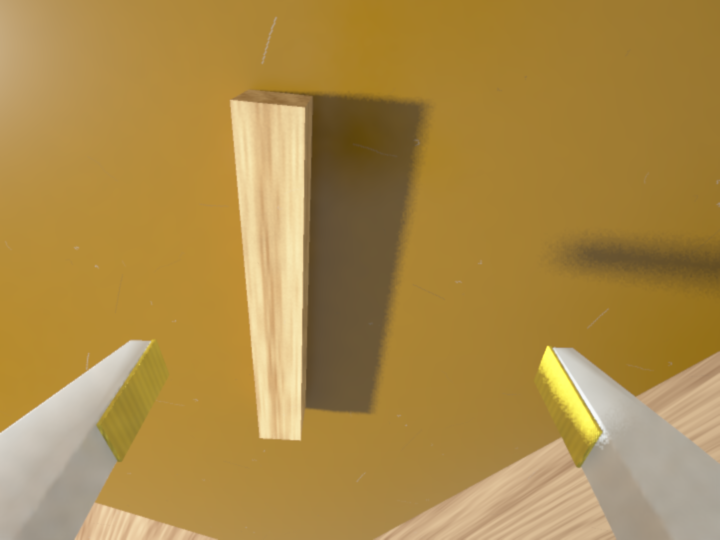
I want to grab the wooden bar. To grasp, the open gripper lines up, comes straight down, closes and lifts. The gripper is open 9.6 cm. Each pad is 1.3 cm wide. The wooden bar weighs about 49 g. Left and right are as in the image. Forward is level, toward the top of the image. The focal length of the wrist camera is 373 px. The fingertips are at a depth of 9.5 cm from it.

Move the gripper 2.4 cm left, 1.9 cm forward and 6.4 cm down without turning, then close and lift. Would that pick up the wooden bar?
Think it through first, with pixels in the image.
Open fingertips: (161, 193) and (420, 199)
Their height above the table: 1.1 cm
Way in: clear.
The fingers overlap it by 1.1 cm from their tips.
Width at the pads: 2.2 cm
Once gripped, the pads press on it about 5° from head-on.
Weight: about 49 g
Center of mass: (280, 304), 5.2 cm horizontally from the middle of where it's gripped
The pads can hold that.
Answer: Yes.

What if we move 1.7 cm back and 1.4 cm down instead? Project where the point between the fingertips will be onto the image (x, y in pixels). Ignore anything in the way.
(353, 363)

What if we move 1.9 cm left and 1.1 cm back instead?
(282, 387)

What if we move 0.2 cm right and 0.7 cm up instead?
(362, 383)

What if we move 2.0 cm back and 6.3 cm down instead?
(355, 283)

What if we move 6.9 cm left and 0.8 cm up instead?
(60, 385)

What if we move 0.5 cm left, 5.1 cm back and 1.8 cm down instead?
(341, 421)

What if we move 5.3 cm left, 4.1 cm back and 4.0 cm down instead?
(223, 356)

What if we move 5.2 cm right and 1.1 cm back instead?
(544, 387)
